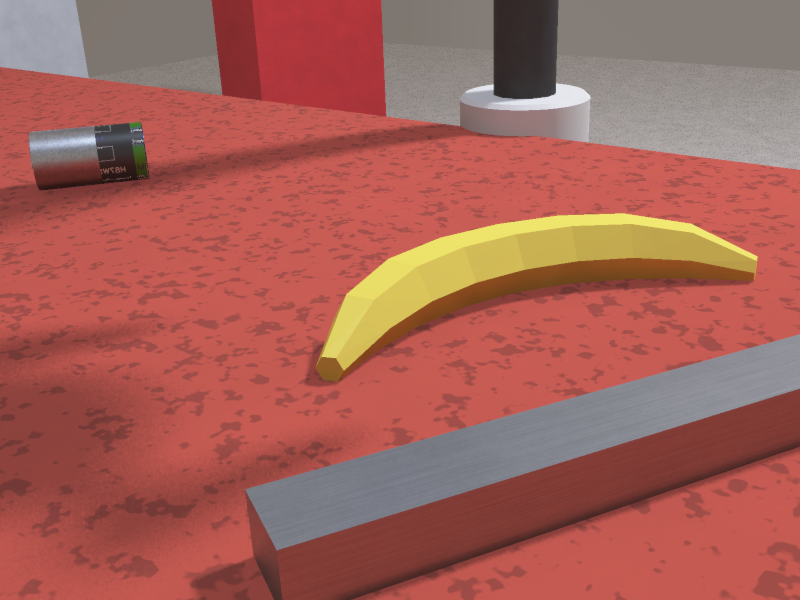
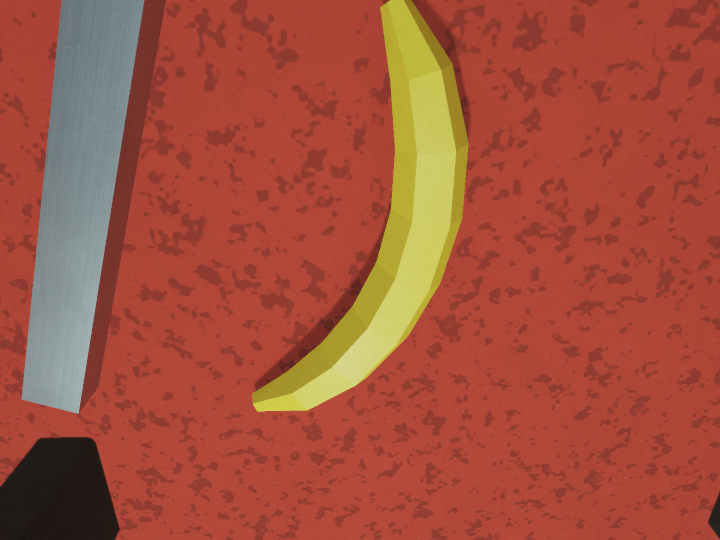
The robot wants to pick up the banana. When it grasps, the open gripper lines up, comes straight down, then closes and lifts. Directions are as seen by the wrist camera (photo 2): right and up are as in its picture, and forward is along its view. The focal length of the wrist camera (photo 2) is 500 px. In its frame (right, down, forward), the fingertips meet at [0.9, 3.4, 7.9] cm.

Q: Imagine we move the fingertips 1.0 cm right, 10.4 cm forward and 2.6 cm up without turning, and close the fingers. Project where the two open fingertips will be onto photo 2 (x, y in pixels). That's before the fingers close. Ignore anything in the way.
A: [278, 291] and [543, 289]

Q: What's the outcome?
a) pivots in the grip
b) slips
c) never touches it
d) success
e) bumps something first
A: c
